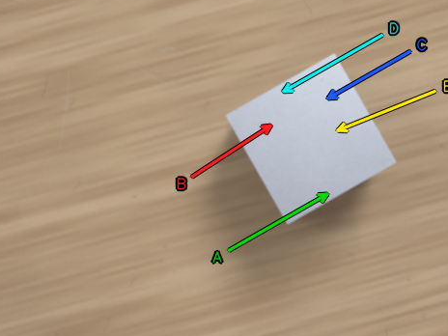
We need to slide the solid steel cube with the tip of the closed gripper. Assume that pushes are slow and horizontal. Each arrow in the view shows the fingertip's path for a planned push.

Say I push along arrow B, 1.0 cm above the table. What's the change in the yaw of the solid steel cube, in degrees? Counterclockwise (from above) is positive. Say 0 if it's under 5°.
-28

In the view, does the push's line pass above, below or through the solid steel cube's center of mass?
Above it

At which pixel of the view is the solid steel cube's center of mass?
[307, 141]

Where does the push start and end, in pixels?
From [192, 176] to [270, 125]
